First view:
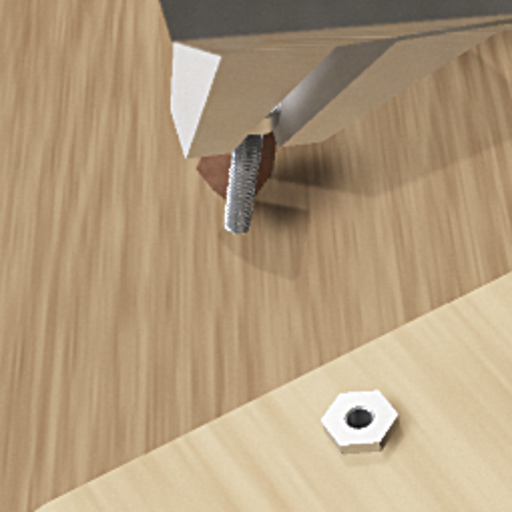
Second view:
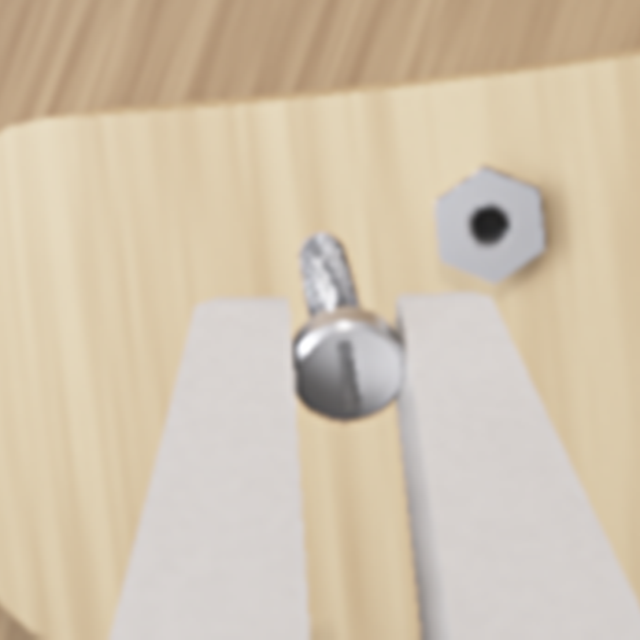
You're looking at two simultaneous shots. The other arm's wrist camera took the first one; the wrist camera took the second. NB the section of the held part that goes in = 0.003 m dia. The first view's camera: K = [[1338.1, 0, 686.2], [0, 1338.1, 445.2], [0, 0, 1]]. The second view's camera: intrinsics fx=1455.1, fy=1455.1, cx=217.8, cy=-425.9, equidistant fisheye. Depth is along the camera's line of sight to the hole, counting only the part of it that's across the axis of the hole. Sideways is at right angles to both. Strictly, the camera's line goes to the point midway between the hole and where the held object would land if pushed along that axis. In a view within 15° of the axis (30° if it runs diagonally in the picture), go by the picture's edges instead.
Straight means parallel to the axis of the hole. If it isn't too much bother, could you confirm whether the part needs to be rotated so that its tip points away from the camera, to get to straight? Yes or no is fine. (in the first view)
No

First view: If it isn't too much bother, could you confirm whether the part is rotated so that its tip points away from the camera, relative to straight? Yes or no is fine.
Yes

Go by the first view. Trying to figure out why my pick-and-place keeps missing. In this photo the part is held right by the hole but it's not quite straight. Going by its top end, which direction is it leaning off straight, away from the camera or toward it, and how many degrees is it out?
Toward the camera, 6°

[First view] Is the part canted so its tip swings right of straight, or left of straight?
Left

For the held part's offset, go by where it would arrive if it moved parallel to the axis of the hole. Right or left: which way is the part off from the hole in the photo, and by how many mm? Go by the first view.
Left, 9 mm

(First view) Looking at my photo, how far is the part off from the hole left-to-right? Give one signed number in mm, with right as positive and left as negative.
-9 mm

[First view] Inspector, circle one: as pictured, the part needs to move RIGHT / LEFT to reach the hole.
Right
